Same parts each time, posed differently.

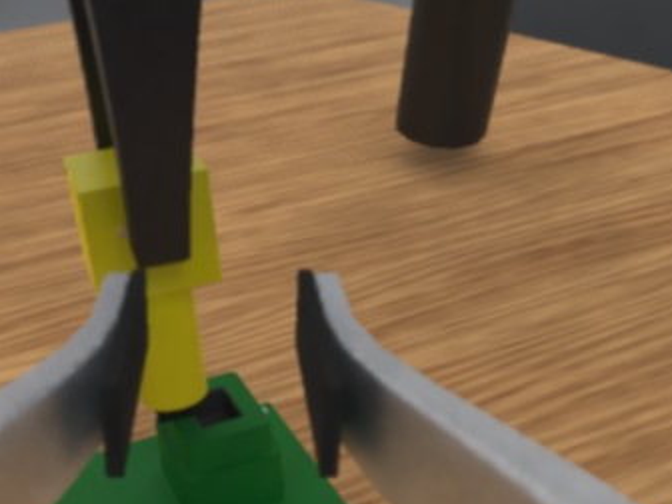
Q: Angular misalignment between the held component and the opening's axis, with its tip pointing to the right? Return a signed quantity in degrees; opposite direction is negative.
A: 1

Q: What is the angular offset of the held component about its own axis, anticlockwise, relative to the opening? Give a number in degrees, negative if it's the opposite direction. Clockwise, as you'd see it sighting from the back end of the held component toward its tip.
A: -5

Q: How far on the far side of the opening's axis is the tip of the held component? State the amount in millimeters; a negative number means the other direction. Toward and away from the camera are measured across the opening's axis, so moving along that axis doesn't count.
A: -1

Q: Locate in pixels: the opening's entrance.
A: [212, 406]

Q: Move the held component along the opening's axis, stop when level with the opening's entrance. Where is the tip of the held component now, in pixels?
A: [174, 415]

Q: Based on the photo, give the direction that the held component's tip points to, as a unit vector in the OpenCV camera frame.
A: [0.12, 0.89, 0.45]

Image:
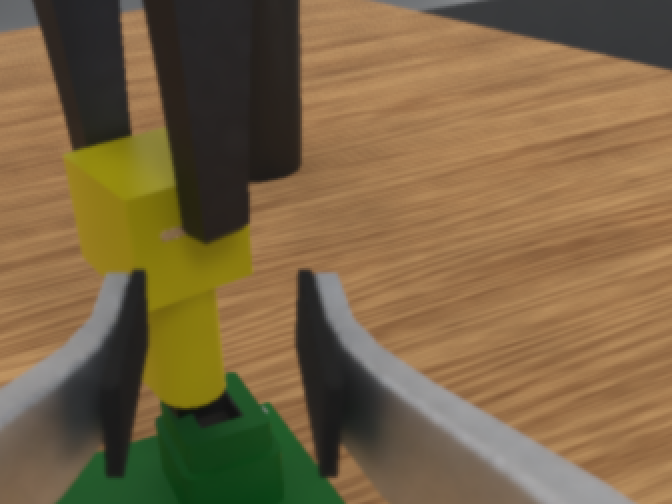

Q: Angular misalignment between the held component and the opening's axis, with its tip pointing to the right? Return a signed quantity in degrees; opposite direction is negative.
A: 0

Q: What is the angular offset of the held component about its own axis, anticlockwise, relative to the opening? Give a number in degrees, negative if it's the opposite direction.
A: 10

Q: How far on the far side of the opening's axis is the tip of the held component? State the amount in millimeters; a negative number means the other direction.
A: -2

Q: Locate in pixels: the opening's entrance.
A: [212, 406]

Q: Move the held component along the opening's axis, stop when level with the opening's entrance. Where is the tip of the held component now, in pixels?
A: [185, 416]

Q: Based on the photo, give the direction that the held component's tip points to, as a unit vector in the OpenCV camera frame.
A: [0.08, 0.84, 0.53]

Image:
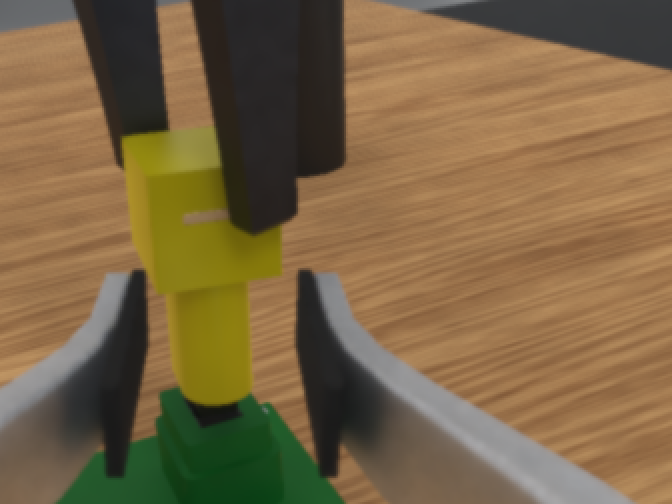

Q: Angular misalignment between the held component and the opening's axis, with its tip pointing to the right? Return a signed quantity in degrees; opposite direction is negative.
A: -3

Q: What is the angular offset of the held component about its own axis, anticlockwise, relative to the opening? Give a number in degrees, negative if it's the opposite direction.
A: -5

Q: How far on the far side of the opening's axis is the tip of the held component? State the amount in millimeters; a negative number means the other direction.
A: -6

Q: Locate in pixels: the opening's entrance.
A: [212, 406]

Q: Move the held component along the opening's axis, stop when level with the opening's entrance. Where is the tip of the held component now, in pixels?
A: [215, 420]

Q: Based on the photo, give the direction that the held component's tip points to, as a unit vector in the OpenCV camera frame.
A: [0.05, 0.89, 0.46]

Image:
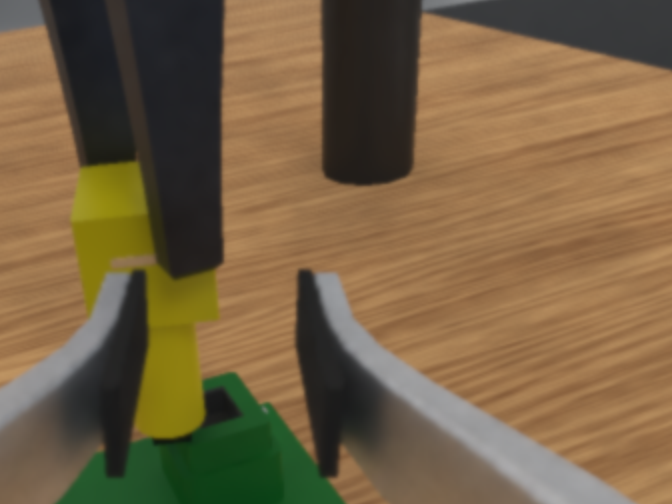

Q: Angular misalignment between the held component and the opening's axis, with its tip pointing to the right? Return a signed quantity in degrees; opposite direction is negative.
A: -1

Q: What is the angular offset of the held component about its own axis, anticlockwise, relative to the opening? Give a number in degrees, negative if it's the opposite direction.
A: -15

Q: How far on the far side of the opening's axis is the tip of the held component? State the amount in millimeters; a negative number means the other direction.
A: -7

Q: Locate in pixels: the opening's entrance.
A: [212, 406]

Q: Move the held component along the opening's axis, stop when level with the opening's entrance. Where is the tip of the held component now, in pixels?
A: [172, 429]

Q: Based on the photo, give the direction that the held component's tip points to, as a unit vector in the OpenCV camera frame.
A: [0.08, 0.86, 0.50]

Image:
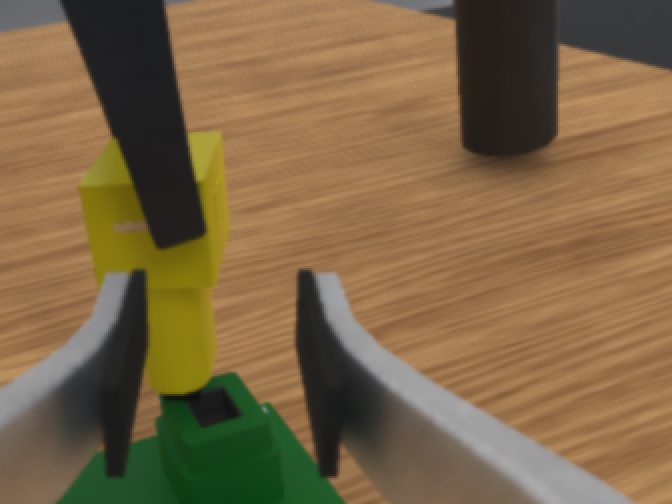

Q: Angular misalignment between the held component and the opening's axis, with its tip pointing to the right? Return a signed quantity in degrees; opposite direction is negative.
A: 0

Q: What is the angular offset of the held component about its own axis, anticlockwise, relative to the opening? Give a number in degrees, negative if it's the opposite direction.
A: -27

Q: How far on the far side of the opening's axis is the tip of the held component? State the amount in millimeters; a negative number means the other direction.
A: 8

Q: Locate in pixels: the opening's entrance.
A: [212, 406]

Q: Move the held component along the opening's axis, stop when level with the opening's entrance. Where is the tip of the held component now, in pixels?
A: [186, 390]

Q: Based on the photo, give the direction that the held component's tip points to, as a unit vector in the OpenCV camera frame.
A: [0.09, 0.86, 0.51]

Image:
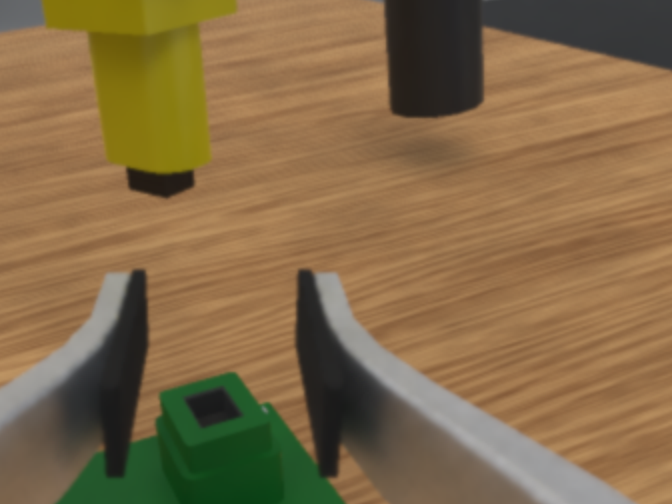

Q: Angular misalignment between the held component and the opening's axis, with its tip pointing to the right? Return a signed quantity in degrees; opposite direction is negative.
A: -1

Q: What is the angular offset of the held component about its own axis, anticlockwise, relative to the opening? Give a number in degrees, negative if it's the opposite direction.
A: 28

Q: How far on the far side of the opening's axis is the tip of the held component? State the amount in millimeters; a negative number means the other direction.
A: 14

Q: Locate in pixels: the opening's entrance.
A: [212, 406]

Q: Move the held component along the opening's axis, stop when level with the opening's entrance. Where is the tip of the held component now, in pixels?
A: [187, 376]

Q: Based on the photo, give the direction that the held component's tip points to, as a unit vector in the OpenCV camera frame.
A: [0.09, 0.87, 0.48]

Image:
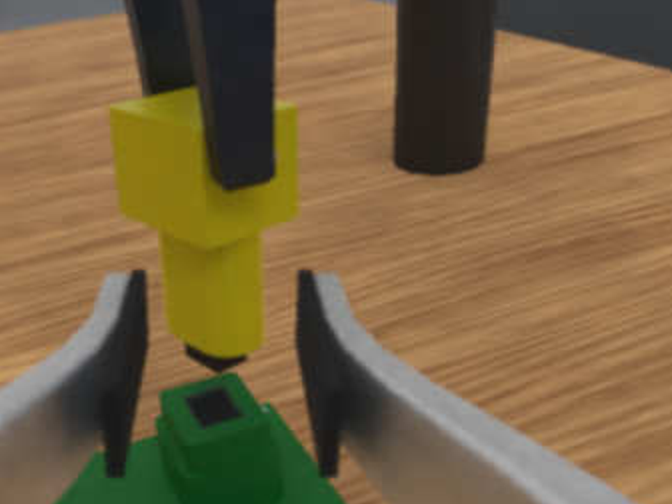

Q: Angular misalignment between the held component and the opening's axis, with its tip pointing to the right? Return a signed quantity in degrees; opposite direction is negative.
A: -3

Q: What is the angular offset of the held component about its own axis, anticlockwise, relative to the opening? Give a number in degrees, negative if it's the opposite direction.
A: 20

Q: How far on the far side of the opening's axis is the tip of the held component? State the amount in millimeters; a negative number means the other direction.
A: 3

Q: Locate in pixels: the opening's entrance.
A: [212, 406]

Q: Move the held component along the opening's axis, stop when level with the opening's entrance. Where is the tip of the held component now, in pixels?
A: [220, 398]

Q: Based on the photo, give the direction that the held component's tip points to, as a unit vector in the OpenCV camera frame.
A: [0.05, 0.88, 0.47]
